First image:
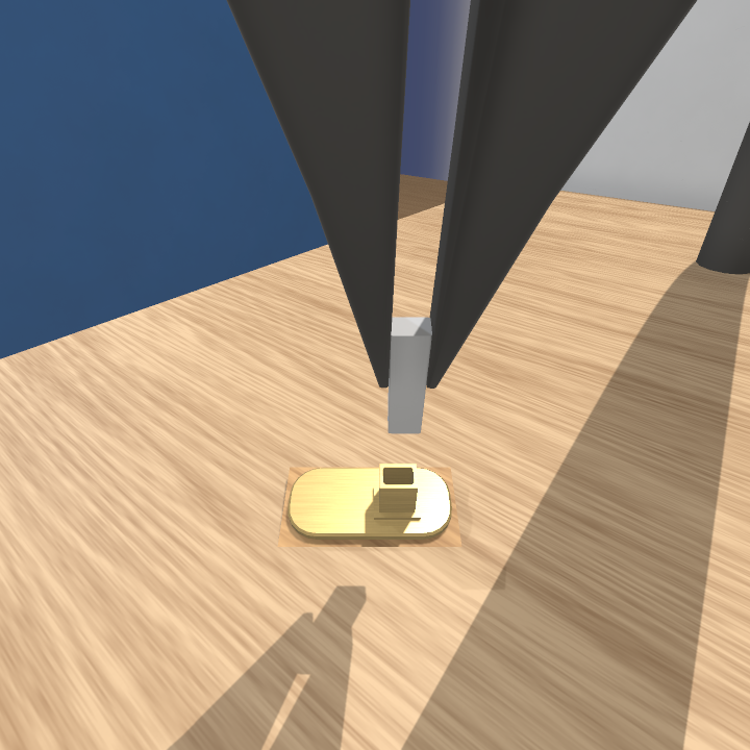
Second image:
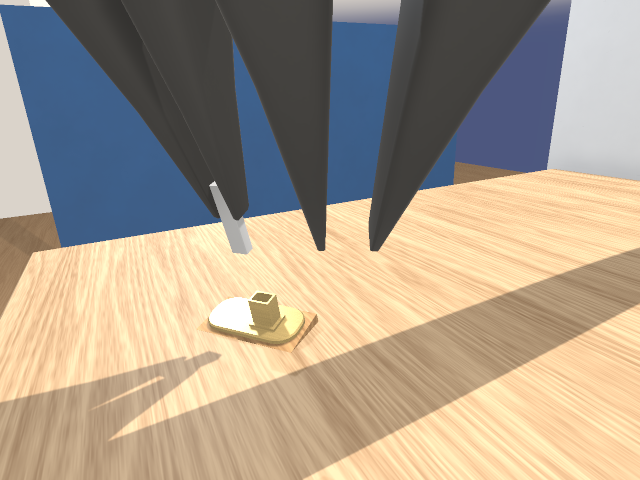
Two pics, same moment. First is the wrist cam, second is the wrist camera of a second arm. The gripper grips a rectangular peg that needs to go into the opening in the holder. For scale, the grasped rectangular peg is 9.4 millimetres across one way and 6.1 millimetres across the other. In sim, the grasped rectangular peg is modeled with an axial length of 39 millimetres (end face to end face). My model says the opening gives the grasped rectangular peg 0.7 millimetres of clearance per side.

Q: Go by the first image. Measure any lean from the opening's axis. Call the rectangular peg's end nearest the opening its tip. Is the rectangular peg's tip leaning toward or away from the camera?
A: It's leaning away from the camera.
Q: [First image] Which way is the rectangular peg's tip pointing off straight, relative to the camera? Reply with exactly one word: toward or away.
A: away
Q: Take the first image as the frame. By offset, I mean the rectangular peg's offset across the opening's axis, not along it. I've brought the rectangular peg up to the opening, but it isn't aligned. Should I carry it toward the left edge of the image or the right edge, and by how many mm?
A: The left edge, 0.7 mm
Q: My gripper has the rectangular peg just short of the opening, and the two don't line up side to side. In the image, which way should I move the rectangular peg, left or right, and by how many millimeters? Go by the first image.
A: Left, 0.7 mm
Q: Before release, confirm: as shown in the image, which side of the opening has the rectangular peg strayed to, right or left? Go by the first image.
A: Right
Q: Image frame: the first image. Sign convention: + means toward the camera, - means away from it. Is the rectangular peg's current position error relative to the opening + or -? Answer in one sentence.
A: The error is +.
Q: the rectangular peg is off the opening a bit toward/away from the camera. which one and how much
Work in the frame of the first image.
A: toward, 6.8 mm
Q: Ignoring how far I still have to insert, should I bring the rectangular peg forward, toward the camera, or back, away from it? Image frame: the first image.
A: I should bring it back.
